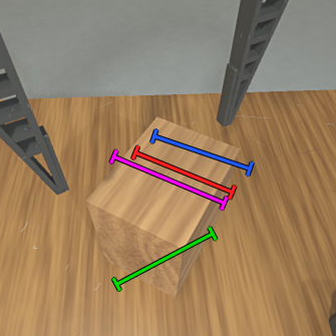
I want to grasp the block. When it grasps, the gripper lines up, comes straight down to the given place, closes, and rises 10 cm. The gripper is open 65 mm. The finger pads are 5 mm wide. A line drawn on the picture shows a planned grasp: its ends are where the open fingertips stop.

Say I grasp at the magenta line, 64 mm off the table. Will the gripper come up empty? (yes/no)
no
